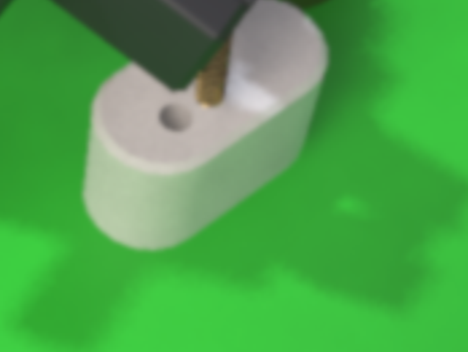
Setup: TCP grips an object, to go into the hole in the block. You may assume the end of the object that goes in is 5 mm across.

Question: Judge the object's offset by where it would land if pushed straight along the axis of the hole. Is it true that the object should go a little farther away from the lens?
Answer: No
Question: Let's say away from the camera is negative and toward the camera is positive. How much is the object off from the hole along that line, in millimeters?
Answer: -1 mm
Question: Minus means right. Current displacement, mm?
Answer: -5 mm
